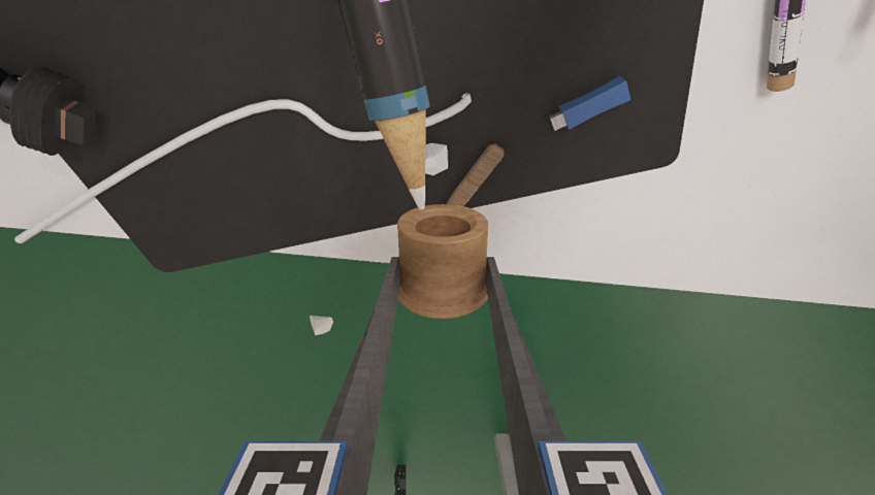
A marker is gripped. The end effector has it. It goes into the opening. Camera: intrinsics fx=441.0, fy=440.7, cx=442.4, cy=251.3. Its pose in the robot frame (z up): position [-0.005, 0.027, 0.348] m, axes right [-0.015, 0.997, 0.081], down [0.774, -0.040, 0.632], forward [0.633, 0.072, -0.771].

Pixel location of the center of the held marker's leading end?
(421, 208)

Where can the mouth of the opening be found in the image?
(442, 221)

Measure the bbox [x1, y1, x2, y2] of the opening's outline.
[414, 210, 470, 233]

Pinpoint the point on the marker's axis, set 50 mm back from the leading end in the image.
(382, 41)

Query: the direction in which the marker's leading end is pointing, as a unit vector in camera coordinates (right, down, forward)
[0.19, 0.88, 0.43]

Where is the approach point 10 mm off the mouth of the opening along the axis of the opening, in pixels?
(442, 194)

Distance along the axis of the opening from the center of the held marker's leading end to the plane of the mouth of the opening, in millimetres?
7 mm

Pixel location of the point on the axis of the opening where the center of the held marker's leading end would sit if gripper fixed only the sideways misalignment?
(442, 202)

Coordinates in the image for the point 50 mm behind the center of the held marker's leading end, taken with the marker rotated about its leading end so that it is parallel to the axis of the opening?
(417, 37)

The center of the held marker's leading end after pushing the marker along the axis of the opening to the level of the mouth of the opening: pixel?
(422, 228)

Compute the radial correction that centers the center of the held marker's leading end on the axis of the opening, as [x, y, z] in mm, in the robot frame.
[0.9, 7.2, -4.8]

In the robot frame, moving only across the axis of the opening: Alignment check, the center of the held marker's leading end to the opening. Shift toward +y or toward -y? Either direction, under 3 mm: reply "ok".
+y

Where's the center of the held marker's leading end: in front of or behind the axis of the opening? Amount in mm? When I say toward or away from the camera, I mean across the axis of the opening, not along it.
In front, 5 mm

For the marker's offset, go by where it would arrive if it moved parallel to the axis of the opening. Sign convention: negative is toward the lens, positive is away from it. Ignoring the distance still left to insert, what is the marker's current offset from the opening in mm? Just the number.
-5

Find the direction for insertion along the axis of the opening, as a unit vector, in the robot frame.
[0.98, 0.00, 0.18]

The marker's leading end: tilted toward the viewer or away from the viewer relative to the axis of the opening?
Toward

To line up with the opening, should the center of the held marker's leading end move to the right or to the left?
Right

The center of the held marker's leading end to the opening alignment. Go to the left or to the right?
Right

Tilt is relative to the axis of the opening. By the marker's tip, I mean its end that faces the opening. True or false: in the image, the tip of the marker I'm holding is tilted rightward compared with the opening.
True

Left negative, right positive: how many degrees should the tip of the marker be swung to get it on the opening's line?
-11°

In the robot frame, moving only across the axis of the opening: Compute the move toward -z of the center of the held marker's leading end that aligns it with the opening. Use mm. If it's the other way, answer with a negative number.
5

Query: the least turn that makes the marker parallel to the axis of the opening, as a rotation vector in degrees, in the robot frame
[2, 4, -11]

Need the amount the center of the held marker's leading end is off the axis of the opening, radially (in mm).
9 mm
